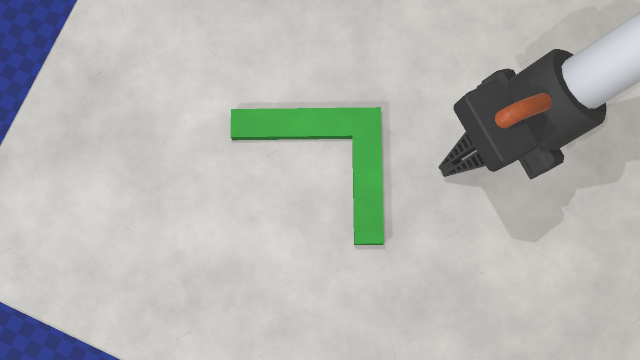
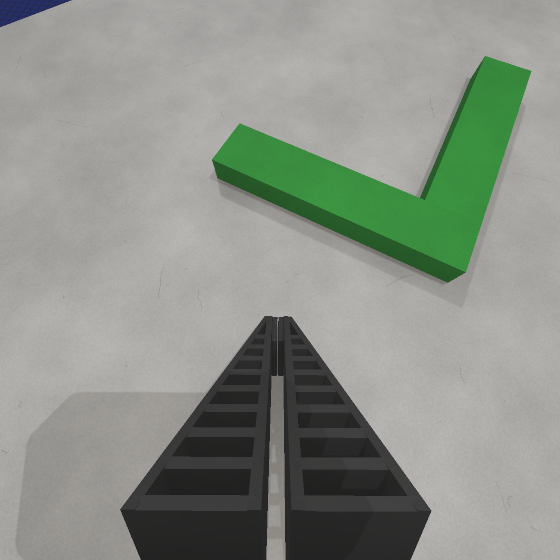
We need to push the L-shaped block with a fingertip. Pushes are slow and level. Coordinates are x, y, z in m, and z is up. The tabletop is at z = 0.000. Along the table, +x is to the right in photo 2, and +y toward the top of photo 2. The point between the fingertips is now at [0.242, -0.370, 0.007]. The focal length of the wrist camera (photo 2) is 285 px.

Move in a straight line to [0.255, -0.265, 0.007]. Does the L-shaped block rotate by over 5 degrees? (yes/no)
yes

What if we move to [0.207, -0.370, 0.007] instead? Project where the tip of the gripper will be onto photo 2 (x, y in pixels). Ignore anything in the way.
[191, 333]
